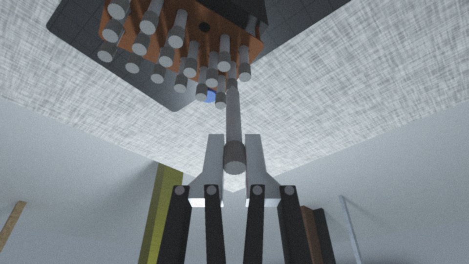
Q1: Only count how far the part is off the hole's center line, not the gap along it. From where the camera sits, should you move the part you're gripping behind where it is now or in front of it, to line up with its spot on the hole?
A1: Behind
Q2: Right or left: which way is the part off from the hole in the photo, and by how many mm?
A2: Right, 27 mm
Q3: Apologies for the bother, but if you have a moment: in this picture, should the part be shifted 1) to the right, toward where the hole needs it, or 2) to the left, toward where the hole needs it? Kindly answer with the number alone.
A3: 2
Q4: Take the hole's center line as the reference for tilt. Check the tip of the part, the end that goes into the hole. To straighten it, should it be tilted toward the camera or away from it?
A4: Toward the camera
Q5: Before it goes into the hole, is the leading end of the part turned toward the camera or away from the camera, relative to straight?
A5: away
